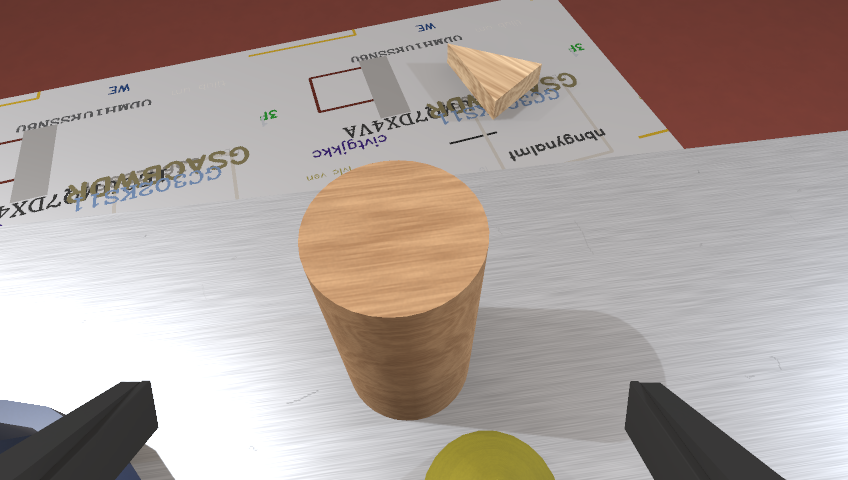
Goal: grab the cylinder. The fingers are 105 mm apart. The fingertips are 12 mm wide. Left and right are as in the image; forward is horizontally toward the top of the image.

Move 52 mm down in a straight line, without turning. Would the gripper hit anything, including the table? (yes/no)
no
